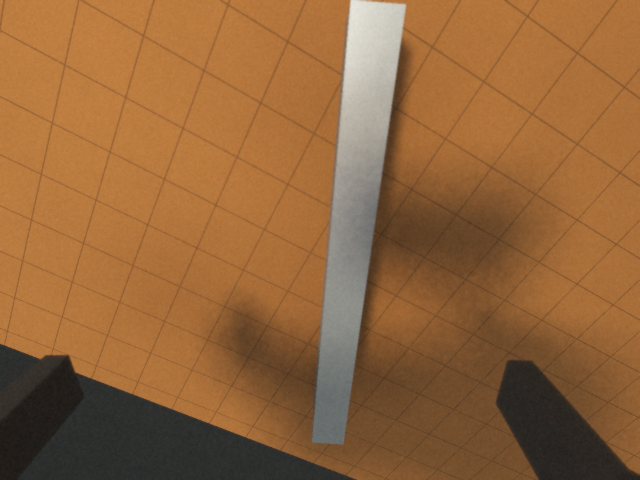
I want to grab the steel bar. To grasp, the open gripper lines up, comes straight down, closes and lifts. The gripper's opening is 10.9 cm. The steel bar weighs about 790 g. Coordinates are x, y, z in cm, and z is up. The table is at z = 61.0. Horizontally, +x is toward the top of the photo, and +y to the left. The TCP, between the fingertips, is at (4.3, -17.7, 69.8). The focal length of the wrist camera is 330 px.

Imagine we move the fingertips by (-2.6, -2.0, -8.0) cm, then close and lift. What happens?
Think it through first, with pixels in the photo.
Open fingertips: (240, 295) and (453, 297)
Their height above the table: 0.8 cm
Way in: clear.
The fingers overlap it by 2.2 cm from their tips.
Width at the pads: 1.7 cm
Once gripped, the pads press on it head-on.
Weight: about 790 g
Center of mass: (344, 267), 2.0 cm horizontally from the middle of where it's gripped
The pads can hold that.
Answer: It's held firmly, and lifts cleanly.

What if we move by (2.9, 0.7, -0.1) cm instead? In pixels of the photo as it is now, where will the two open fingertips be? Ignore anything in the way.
(14, 275) and (491, 279)

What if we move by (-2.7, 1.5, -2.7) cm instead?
(107, 377) and (406, 381)
